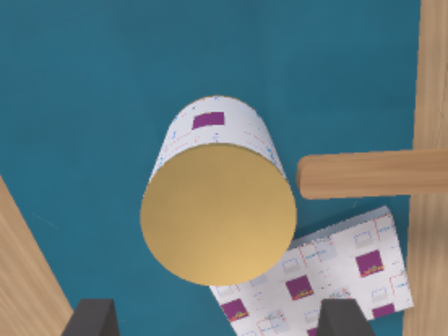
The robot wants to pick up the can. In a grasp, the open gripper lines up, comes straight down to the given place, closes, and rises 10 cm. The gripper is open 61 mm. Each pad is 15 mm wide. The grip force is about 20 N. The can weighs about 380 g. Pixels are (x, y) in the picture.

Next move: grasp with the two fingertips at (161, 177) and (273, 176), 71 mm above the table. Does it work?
No
